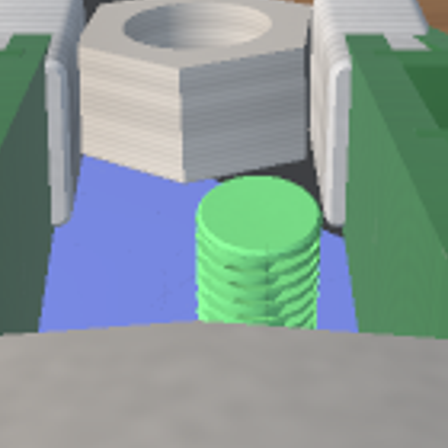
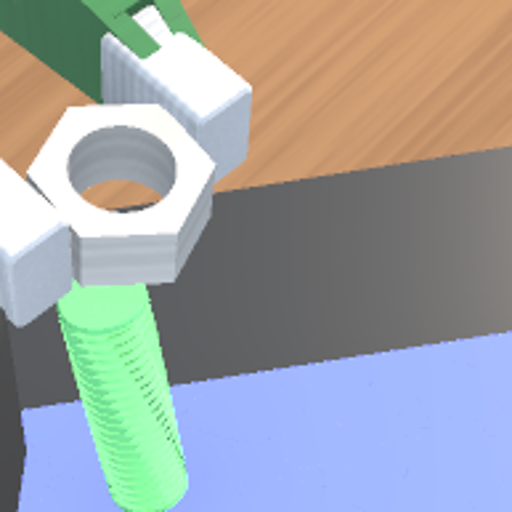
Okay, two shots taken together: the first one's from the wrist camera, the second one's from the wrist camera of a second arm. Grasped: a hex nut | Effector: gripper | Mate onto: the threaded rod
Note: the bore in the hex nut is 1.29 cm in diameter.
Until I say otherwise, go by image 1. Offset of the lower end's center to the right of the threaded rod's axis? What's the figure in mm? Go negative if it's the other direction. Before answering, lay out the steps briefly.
Lower end at (201, 133), threaded rod at (259, 211)
Gap along the axis ≈ 9.0 mm
Pushed straight on, it lands at (201, 212)
Its miss has a component of 57.8 px to the left
Scale that way ≈ 10.81 px/mm
Offset = 57.8 / 10.81 = 5.3 mm
So: -5.3
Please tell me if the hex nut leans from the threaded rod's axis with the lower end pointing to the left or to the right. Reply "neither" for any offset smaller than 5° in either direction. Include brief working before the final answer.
Lower end at (201, 133)
10 mm back along its center line: (197, 26)
If it were straight, that would be at (200, 38)
The difference has a component of 4.0 px to the left
At about 11.66 px/mm, that's 4.0 / 11.66 = 0.3 mm
Its upper end leans asin(0.3 / 10) = 2° that way, so its lower end points to the right
So: neither
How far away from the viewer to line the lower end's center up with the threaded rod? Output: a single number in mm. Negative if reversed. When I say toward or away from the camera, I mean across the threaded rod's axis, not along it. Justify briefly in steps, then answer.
Image 1: lower end at (201, 133), threaded rod at (259, 211)
Image 2: lower end at (120, 221), threaded rod at (101, 296)
Let g be the gap along the axis, d the offset away from image 1's camera, and s the offset to the right in image 1
s ≈ -5.3 mm
In image 1 it looks 6.8 mm out along the axis: 0.77 g + 0.63 d + 0.02 s = 6.8
In image 2 it looks 8.3 mm out along the axis: 0.7 g - 0.63 d - 0.35 s = 8.3
Solving: g = 9.1 mm, d = -0.1 mm
So: 0.1
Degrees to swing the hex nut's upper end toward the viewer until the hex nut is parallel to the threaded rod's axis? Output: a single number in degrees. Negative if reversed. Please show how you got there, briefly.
If it were straight, the hex nut would be seen about 54° from end-on
It's seen about 67° from end-on
Its upper end leans 67 - 54 = 13° away from the viewer, so its lower end points toward the viewer
So: 13
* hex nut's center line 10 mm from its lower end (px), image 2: (122, 169)
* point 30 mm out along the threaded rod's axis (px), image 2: (54, 111)
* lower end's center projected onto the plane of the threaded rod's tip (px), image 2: (132, 272)
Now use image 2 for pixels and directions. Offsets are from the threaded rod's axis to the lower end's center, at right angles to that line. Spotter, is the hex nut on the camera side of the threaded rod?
No
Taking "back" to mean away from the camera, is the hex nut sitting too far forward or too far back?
too far back
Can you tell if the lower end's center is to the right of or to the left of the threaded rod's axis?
right
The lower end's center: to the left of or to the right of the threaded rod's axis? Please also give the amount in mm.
4.5 mm right
